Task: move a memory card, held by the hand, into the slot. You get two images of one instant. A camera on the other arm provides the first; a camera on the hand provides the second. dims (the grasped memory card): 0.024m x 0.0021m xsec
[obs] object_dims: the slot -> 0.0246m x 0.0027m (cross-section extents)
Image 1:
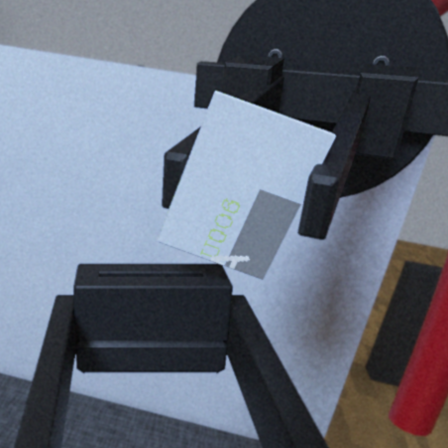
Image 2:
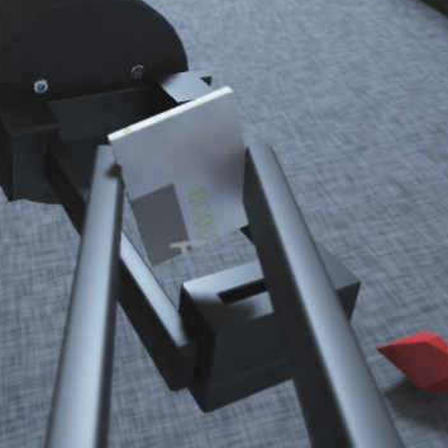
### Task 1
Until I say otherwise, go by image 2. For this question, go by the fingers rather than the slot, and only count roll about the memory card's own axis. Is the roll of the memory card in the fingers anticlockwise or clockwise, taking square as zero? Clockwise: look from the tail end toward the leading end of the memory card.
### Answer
Anticlockwise
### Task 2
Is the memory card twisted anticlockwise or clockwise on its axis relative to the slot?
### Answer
Clockwise
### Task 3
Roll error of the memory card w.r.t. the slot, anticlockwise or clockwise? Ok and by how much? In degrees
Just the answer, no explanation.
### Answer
8° clockwise
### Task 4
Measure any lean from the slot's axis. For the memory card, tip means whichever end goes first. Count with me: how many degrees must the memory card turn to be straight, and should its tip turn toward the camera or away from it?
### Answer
9 degrees, toward the camera.
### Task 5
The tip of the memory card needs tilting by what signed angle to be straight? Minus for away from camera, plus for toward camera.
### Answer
+9°
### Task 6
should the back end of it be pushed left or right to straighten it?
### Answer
right
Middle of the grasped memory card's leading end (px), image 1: (209, 259)
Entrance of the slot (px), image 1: (151, 273)
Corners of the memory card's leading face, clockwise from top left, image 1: (157, 238), (261, 276), (262, 280), (157, 241)
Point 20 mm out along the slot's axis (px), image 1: (153, 190)
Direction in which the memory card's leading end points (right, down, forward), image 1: [-0.31, 0.85, 0.42]
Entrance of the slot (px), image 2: (272, 282)
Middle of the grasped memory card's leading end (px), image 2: (204, 240)
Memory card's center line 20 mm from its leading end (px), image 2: (184, 164)
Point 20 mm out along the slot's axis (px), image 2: (288, 201)
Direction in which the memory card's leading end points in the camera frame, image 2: [0.25, 0.83, 0.49]
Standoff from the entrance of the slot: 0.007 m
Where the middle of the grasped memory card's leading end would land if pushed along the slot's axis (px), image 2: (200, 268)
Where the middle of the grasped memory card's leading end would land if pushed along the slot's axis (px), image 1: (207, 290)
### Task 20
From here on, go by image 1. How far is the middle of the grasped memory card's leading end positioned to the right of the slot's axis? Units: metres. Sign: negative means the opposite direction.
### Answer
0.013
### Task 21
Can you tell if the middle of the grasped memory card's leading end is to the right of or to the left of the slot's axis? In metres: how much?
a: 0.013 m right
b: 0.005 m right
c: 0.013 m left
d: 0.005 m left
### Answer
a
